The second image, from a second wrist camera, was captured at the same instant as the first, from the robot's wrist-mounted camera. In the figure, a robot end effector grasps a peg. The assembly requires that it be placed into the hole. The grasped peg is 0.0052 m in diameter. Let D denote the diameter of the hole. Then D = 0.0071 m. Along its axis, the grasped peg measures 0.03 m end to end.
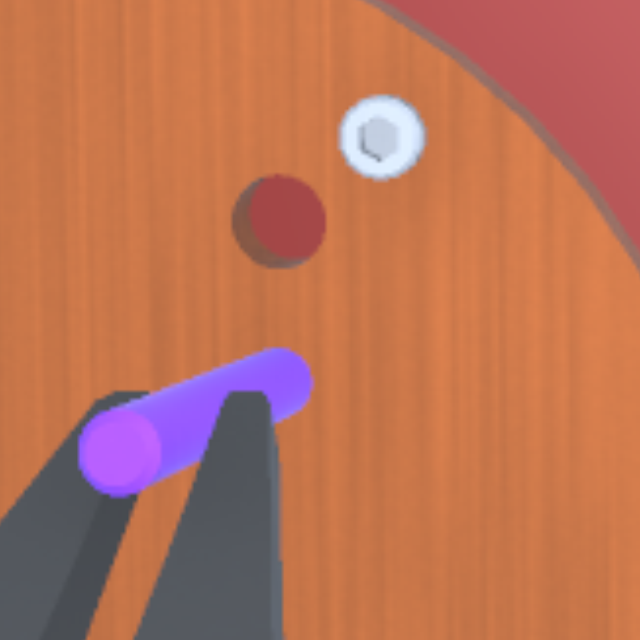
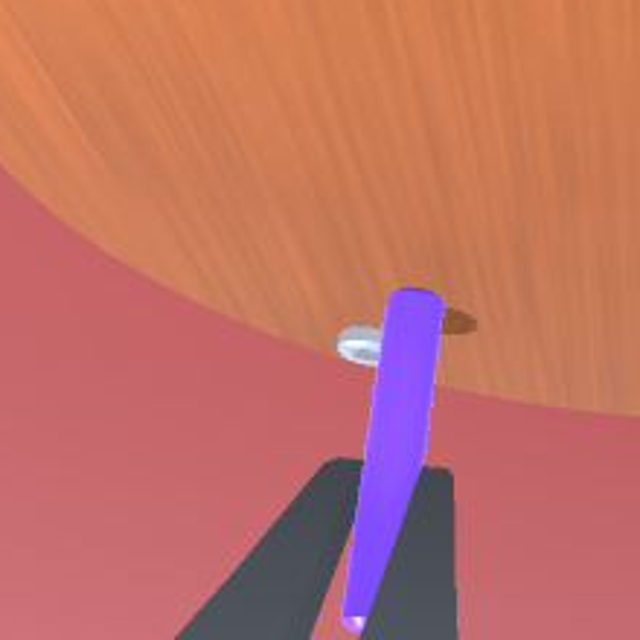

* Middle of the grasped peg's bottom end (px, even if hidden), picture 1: (280, 381)
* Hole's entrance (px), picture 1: (278, 222)
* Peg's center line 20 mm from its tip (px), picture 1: (180, 425)
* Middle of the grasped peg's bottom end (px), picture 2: (416, 294)
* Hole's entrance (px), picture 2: (442, 320)
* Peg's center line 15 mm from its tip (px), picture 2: (395, 451)
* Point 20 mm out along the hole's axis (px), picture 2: (405, 514)
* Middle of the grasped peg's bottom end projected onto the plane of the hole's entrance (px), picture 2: (421, 271)
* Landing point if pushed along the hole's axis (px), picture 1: (288, 374)
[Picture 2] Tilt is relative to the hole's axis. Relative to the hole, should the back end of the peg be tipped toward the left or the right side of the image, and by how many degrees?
Toward the left side, 3 degrees
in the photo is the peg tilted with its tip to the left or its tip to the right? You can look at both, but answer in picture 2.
left
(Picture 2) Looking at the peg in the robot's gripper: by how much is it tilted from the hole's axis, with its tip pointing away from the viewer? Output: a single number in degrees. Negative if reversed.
-4
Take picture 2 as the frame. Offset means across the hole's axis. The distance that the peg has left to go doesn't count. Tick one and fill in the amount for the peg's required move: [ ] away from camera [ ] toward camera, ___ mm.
Away from camera, 11.2 mm
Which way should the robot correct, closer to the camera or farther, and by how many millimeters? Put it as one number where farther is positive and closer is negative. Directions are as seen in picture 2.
+11.2 mm
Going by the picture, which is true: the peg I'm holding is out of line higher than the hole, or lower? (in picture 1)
lower
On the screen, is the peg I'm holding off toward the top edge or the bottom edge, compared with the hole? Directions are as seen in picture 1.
bottom
